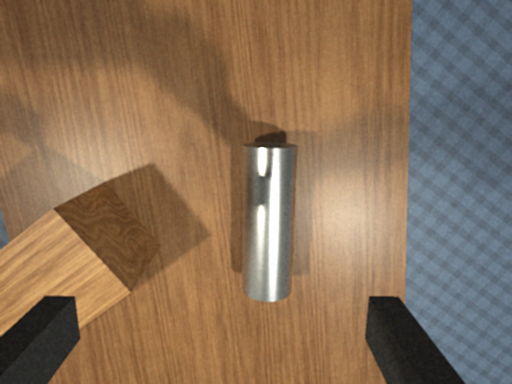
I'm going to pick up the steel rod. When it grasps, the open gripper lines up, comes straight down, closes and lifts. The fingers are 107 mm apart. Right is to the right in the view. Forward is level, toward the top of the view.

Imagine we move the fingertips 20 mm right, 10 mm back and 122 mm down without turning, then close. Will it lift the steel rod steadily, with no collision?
Yes.
